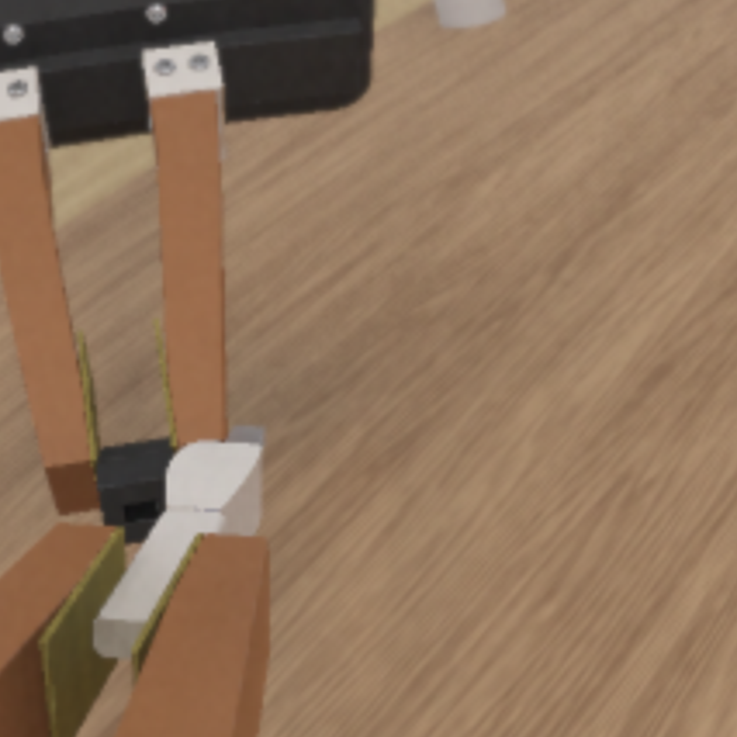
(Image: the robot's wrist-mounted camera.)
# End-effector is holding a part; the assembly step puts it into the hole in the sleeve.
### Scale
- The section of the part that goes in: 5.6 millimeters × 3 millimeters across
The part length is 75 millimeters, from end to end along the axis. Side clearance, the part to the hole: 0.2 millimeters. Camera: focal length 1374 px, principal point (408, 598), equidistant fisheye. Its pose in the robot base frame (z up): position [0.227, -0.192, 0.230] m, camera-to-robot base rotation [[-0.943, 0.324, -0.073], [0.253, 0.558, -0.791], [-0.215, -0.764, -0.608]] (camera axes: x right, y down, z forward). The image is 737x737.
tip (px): (251, 432)
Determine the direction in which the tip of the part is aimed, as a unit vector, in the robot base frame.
[-0.31, -0.93, -0.21]
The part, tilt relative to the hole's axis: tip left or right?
right
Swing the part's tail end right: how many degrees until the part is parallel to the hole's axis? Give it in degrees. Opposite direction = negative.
18
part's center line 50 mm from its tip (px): (179, 554)
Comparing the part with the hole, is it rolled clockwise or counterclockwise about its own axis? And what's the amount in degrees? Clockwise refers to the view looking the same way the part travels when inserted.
Unclear from this view: somewhere between 31° clockwise and 3° clockwise. A closer look or another angle would help.
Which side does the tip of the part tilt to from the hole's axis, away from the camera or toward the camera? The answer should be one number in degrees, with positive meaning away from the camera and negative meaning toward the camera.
-2
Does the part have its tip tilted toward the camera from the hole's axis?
yes
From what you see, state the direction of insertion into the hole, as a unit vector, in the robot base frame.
[0.00, -0.98, -0.21]
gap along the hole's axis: 1.4 mm
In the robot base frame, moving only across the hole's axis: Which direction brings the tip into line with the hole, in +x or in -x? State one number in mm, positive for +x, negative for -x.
23.3
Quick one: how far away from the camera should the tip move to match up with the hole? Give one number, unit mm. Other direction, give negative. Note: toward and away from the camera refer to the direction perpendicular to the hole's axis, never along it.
11.1
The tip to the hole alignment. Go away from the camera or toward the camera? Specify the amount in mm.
away, 11.1 mm
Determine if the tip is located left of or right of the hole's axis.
right
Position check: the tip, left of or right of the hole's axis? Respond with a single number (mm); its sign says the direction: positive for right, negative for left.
22.0
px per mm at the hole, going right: 5.5
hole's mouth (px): (141, 511)
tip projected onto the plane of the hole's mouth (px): (250, 430)
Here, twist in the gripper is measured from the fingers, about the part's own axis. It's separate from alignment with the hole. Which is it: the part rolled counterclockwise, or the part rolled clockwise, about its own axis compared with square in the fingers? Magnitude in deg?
Hard to tell from this view: probably between 23° clockwise and 5° counterclockwise. I'd look again from closer, or from another side.
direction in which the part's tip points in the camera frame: [0.11, -0.46, 0.88]
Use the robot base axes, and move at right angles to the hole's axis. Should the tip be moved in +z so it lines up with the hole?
no
